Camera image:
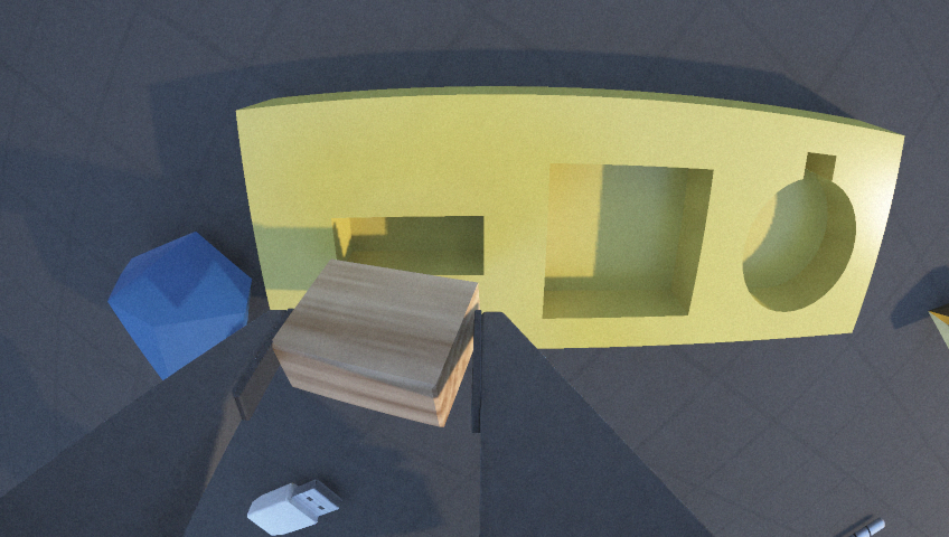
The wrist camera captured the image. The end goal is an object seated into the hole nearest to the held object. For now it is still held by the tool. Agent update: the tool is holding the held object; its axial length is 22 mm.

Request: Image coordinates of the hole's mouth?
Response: [407, 246]

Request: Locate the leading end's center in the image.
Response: [405, 291]

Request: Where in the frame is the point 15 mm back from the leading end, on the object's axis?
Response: [370, 355]

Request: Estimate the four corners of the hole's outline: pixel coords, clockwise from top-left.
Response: [331, 218], [483, 215], [484, 275], [338, 275]

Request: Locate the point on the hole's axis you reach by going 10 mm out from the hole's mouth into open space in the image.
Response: [399, 270]

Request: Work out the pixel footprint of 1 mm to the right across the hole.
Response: 5.4

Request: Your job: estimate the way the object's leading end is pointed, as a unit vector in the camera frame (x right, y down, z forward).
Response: [0.28, -0.64, 0.72]

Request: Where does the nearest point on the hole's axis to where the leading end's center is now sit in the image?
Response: [401, 264]

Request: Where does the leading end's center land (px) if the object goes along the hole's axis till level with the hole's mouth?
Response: [411, 272]

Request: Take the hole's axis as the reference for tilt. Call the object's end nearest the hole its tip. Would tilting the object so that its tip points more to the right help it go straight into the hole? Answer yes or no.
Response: no

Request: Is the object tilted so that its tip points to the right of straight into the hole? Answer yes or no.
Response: yes

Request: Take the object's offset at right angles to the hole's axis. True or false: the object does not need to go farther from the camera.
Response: True

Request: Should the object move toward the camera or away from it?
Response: toward

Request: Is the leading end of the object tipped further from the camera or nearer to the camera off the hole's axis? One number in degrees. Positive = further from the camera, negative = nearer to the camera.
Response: -20

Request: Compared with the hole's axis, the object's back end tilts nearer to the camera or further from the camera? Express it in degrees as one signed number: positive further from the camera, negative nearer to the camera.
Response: +20

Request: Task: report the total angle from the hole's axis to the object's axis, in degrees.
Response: 22
